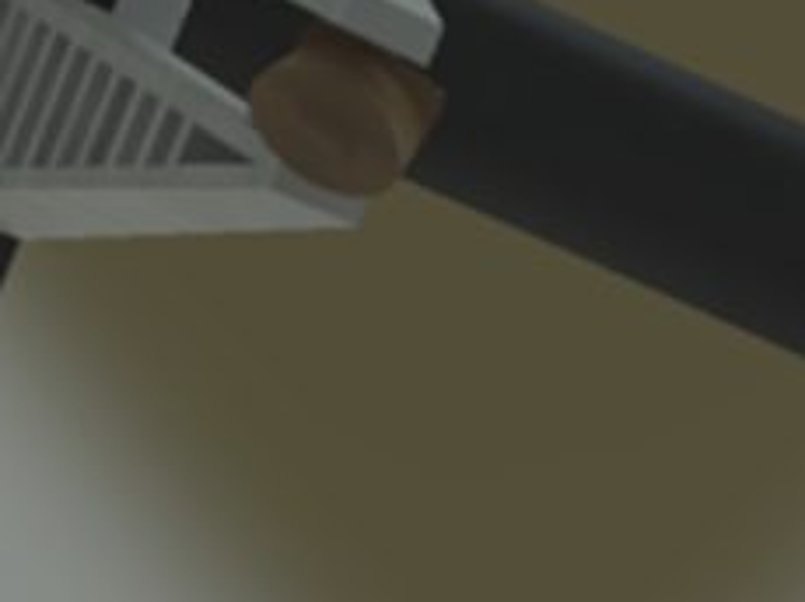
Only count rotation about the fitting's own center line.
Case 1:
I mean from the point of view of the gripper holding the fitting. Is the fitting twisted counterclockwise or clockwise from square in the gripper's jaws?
counterclockwise
